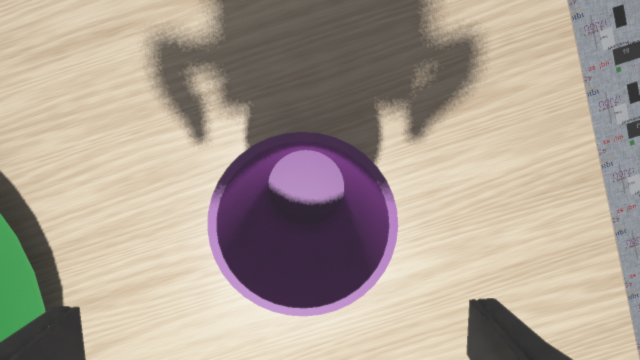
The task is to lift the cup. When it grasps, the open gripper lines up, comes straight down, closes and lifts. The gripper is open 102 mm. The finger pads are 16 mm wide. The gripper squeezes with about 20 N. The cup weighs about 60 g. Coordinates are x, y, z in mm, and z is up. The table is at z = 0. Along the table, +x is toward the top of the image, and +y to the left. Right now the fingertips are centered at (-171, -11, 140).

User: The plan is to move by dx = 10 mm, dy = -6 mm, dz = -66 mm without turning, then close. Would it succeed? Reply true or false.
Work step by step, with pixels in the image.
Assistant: Open fingertips: (182, 228) and (422, 224)
Their height above the table: 74 mm
Way in: clear.
The fingers overlap it by 13 mm from their tips.
Width at the pads: 73 mm
Once gripped, the pads press on it head-on.
Weight: about 60 g
Center of mass: (305, 202), 3 mm horizontally from the middle of where it's gripped
The pads can hold that.
Answer: true

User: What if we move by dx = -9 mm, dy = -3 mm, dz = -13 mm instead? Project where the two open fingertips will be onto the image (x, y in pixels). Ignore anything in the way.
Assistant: (120, 338) and (459, 331)

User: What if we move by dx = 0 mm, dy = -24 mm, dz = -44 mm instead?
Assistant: (215, 269) and (486, 264)

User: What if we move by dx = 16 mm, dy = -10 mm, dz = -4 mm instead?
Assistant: (123, 270) and (499, 264)

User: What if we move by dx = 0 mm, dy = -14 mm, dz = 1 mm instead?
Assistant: (138, 334) and (521, 327)

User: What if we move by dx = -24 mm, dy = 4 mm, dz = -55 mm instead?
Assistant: (154, 315) and (404, 310)
